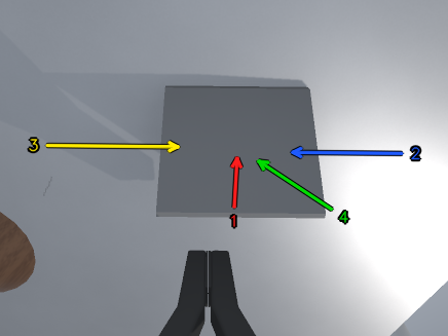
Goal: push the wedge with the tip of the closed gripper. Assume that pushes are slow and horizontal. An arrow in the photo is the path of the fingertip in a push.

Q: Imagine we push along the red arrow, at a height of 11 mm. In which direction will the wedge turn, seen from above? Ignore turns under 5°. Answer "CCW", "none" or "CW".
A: none
